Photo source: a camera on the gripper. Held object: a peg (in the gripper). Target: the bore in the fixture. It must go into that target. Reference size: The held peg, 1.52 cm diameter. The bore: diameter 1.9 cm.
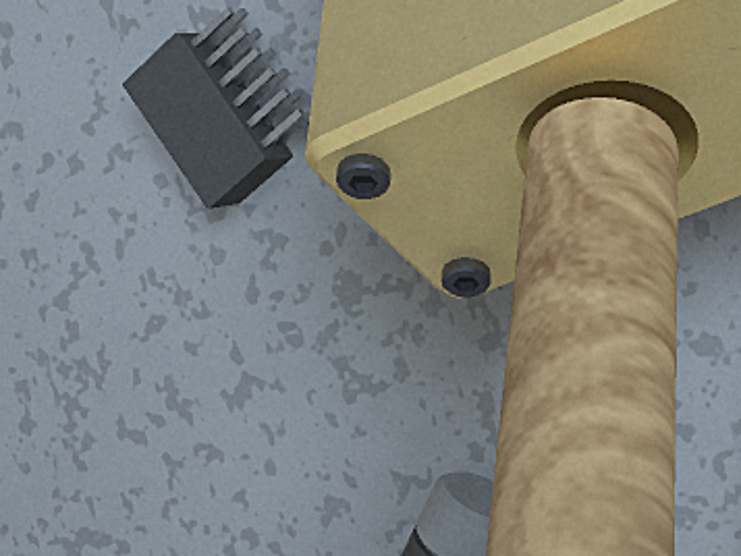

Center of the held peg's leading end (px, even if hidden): [603, 138]
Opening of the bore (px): [607, 147]
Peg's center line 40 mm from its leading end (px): [584, 480]
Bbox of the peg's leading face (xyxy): [549, 98, 658, 175]
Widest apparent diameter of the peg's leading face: 109 px
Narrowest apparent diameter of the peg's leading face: 76 px
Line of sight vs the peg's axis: 45.8°
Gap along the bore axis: 0.6 mm
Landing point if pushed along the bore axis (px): [603, 133]
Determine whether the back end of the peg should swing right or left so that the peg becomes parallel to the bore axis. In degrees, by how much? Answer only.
Right, 5.0°
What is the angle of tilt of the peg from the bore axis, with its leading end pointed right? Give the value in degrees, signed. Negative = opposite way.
5.0
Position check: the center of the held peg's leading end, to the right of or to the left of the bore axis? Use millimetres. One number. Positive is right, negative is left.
-0.3
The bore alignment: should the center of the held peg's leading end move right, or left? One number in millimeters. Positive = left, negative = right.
-0.3
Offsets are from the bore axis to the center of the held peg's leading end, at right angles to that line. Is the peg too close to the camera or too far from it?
Too close
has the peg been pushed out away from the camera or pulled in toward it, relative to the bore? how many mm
pulled in toward the camera, 2.1 mm
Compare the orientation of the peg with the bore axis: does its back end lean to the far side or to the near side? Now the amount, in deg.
Near side, 0.4°
